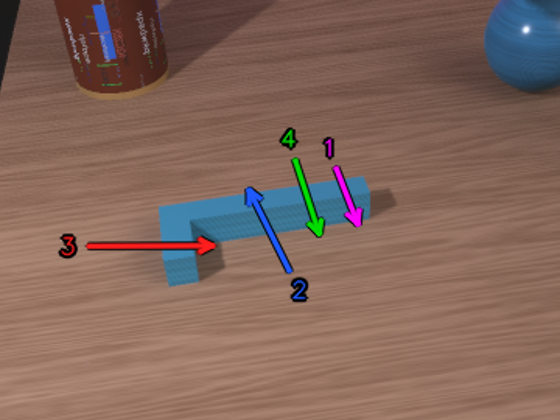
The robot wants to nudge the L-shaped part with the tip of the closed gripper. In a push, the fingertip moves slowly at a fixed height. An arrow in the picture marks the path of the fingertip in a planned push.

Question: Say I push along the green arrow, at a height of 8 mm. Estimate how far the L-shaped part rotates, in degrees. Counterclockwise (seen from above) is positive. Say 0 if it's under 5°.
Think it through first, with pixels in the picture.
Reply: The push goes from (295, 160) to (319, 233).
In the picture, it goes mostly down.
The center of mass is at (248, 220).
The push's line passes right of the center of mass.
Pushing down, right of the center of mass, turns it clockwise.
Answer: -40
